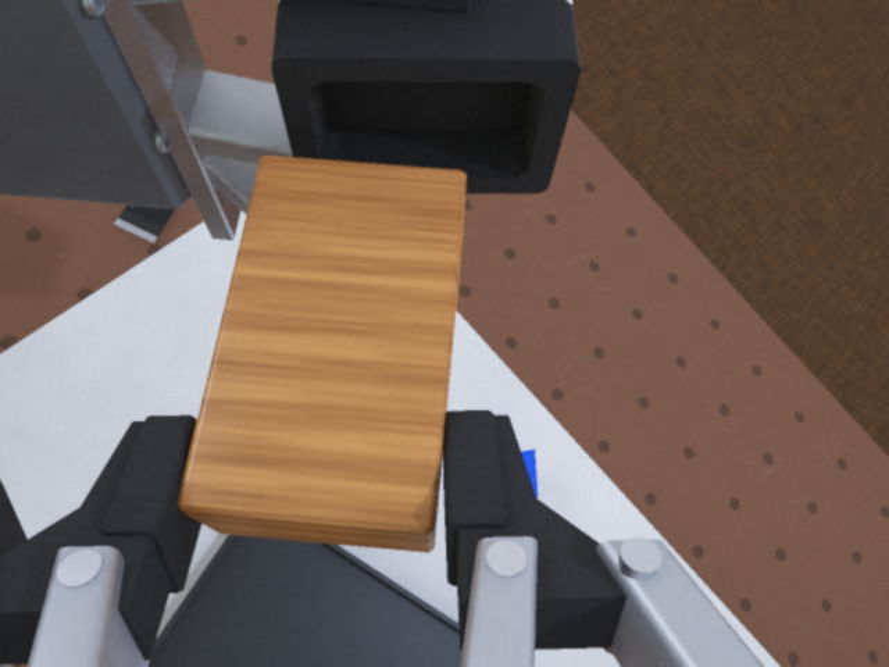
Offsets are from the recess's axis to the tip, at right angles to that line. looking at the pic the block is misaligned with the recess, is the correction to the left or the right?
to the right

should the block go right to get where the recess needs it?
yes

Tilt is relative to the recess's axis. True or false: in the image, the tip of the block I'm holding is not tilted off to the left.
True

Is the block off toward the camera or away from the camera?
away from the camera
